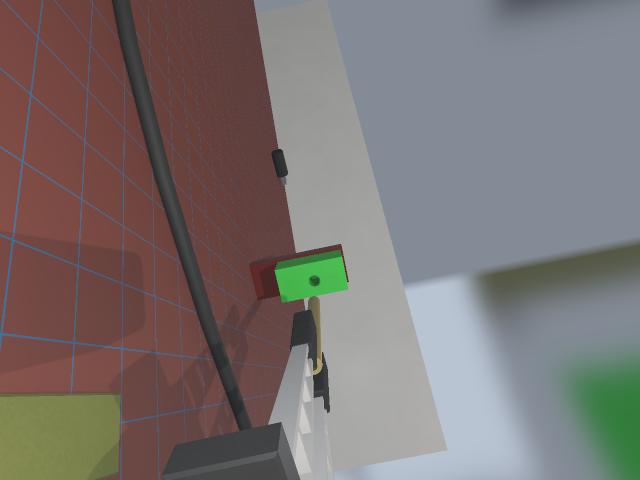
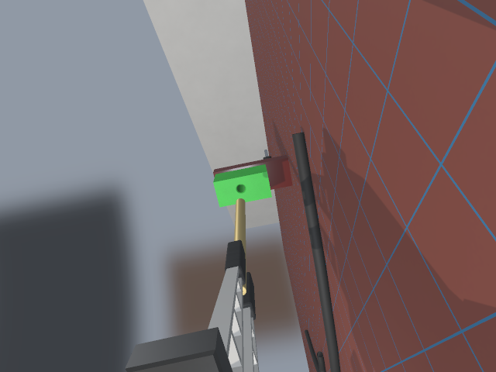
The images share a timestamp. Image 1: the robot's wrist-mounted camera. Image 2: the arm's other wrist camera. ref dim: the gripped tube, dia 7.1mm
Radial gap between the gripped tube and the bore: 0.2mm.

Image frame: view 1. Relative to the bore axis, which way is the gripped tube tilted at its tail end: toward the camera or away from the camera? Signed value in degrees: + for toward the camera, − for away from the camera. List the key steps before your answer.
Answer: Tip at (314, 301)
20 mm back along its center line: (313, 311)
If it were straight, that would be at (313, 314)
The difference has a component of 2.9 px toward the camera
At about 1.72 px/mm, that's 2.9 / 1.72 = 1.7 mm
Its tail end leans asin(1.7 / 20) = 5° that way, so its tip points away from the camera
Answer: 5
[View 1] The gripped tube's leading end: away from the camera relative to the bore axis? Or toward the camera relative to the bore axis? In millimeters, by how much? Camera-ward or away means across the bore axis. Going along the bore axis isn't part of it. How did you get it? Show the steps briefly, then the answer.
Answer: View 1: tip at (314, 301), bore at (314, 281)
View 2: tip at (240, 202), bore at (241, 188)
Let g be the gap along the axis, d the offset away from view 1's camera, and s the offset to the right in view 1
s ≈ 0.1 mm
In view 1 it looks 12.2 mm out along the axis: 0.29 g + 0.96 d = 12.2
In view 2 it looks 10.4 mm out along the axis: 0.36 g - 0.93 d + 0.01 s = 10.4
Solving: g = 34.7 mm, d = 2.2 mm
Answer: away, 2.2 mm
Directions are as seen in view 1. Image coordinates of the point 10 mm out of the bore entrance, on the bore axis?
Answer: (314, 285)
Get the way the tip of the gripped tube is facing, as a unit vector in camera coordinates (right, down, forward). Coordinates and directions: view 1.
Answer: [-0.01, -0.10, 0.99]
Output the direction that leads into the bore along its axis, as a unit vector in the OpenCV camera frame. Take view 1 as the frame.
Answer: [-0.01, -0.19, 0.98]
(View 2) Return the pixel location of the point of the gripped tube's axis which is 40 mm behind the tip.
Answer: (240, 232)
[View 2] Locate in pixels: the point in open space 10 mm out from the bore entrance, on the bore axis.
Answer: (240, 192)
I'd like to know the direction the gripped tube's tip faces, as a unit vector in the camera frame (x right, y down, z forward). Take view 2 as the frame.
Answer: [-0.02, -0.43, 0.90]
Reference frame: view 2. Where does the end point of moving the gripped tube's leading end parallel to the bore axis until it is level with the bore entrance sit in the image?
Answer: (240, 186)
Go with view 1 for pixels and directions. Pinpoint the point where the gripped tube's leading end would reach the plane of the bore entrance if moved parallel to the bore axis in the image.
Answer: (314, 284)
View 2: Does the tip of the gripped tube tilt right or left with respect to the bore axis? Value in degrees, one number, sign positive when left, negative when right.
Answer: 0
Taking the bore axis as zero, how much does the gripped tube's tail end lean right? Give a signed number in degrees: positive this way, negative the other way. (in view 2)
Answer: 0
